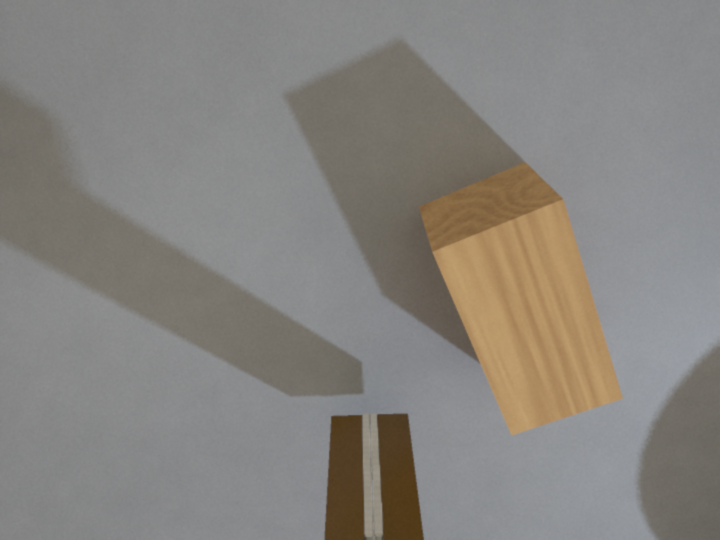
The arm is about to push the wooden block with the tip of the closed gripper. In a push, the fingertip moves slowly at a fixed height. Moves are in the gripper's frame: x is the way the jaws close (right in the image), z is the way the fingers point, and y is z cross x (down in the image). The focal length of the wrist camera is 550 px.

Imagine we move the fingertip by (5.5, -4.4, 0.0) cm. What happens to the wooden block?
It slides, and turns counterclockwise by about 65° (seen from above).

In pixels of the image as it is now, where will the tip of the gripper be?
(580, 290)

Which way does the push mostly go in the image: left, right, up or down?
right

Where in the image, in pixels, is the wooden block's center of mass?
(518, 300)

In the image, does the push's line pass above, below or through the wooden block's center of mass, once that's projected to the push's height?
Below it
